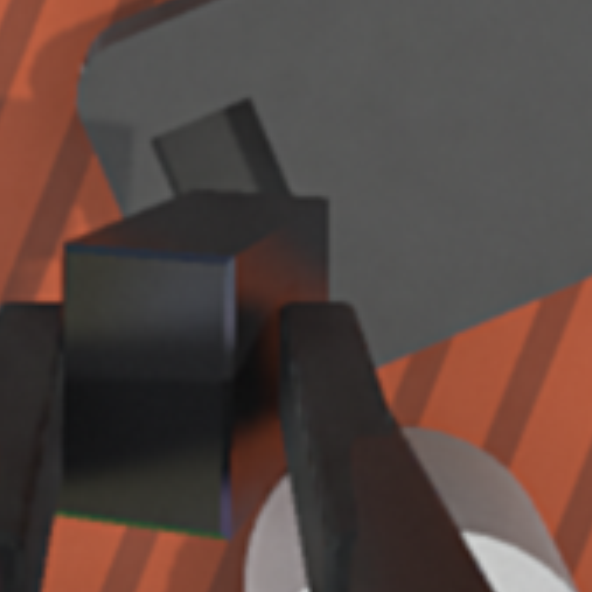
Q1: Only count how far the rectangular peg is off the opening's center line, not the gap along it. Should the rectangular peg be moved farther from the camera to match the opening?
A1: Yes

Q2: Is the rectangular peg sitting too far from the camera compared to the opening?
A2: No

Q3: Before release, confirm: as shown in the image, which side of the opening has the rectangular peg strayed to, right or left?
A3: Right

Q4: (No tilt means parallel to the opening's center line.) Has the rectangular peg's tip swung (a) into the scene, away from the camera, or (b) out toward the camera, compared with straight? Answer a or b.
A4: a

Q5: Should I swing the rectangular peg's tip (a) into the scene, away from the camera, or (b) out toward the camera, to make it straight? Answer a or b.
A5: b

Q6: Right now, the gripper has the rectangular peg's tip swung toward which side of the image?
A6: Right

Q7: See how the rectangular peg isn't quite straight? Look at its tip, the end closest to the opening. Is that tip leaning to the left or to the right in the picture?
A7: Right

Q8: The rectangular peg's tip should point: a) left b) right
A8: a

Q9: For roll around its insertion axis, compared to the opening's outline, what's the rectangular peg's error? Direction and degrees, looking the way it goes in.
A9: Clockwise 23°

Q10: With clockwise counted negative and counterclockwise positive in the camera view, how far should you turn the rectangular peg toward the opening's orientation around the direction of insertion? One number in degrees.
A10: +23°
